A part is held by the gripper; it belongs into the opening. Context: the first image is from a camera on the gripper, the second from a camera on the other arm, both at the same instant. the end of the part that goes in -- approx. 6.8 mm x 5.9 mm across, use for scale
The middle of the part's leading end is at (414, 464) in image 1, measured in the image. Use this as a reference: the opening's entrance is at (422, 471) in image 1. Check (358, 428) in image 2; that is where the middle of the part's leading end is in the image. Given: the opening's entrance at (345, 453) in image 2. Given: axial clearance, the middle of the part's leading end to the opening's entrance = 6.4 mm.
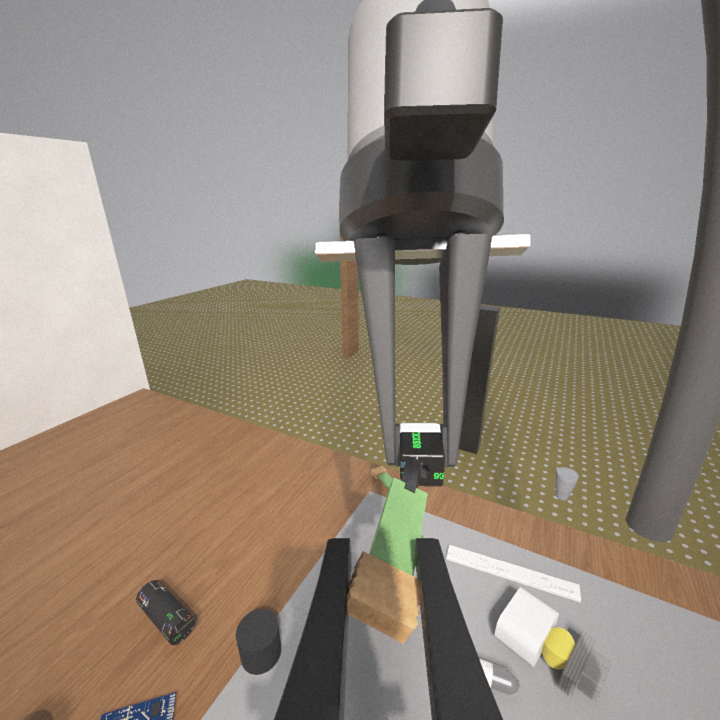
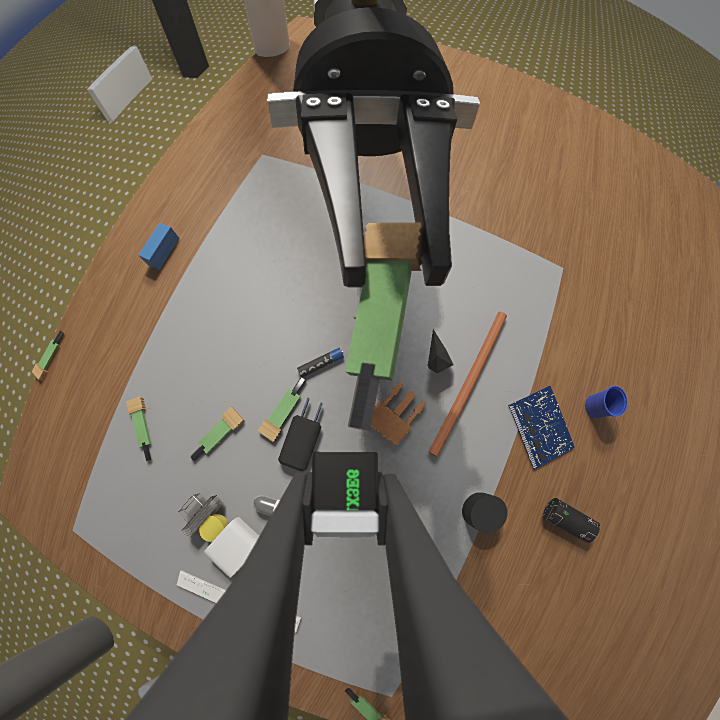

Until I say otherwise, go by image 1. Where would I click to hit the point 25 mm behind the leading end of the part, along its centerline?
(403, 508)

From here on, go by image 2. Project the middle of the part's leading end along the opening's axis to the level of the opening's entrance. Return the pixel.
(358, 451)

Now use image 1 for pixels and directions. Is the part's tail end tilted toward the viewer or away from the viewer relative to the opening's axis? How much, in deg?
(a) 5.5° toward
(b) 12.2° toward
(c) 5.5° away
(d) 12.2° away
a

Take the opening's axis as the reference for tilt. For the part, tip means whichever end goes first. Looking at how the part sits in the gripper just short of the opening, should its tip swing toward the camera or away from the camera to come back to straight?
Its tip should swing 5.5° toward the camera.

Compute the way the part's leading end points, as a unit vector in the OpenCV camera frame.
[0.28, -0.38, 0.88]

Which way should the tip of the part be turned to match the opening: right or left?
Left

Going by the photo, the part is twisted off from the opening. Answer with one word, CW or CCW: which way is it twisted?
CW

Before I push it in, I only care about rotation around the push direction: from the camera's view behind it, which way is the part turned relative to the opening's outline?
Clockwise

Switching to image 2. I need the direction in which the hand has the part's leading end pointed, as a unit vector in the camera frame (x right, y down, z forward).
[-0.19, 0.96, -0.22]

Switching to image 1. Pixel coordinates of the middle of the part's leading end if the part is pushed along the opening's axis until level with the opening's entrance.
(413, 453)

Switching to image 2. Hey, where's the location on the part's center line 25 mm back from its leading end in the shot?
(375, 343)

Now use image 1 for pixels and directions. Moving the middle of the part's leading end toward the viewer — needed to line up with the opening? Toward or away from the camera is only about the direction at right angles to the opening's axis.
no

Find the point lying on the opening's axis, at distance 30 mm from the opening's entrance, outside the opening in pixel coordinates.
(427, 531)

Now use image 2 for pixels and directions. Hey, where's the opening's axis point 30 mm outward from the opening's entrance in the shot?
(345, 357)
